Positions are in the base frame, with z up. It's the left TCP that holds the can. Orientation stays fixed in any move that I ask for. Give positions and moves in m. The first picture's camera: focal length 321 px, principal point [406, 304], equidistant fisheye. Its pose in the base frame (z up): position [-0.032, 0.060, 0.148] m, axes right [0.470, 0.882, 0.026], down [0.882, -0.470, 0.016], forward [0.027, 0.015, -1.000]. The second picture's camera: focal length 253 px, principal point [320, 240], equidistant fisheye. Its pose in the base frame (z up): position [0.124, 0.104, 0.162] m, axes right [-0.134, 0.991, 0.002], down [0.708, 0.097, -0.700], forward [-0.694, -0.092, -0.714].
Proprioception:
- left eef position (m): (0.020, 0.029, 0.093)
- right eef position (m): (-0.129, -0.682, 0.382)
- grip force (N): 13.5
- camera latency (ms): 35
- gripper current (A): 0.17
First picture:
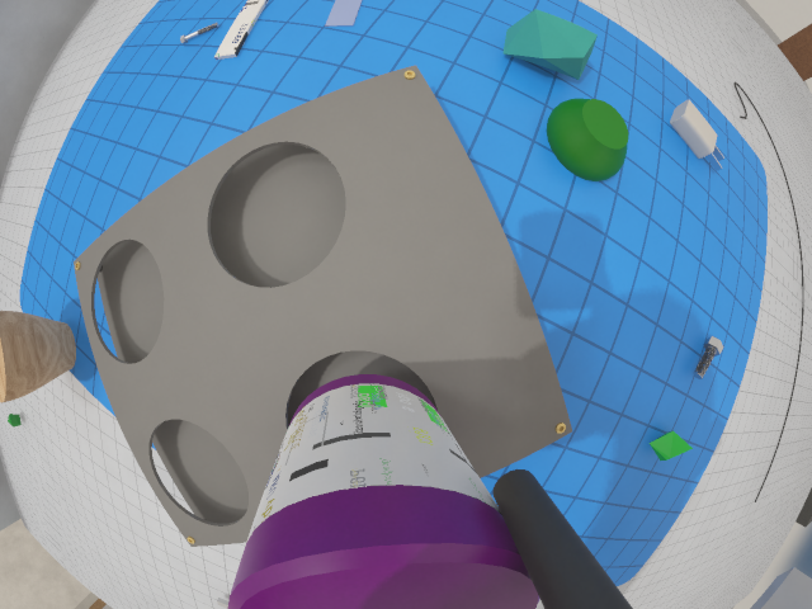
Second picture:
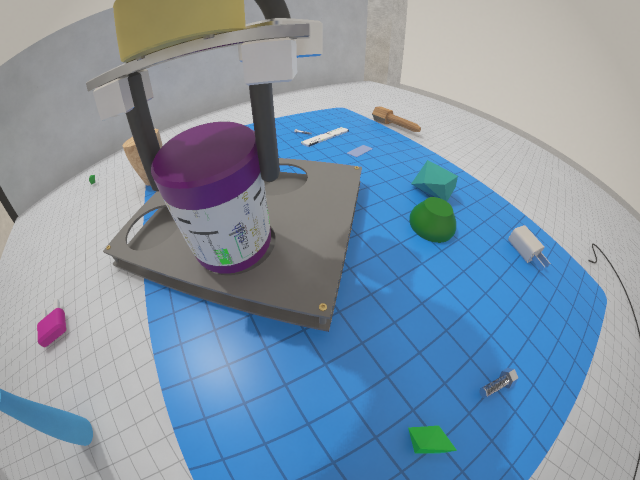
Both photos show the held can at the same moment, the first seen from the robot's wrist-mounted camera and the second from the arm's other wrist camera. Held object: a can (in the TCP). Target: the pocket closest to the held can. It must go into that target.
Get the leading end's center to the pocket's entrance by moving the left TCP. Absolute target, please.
(0.015, 0.028, 0.084)
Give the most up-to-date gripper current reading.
0.17 A
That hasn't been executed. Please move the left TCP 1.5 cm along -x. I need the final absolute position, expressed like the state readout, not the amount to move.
(0.005, 0.029, 0.093)
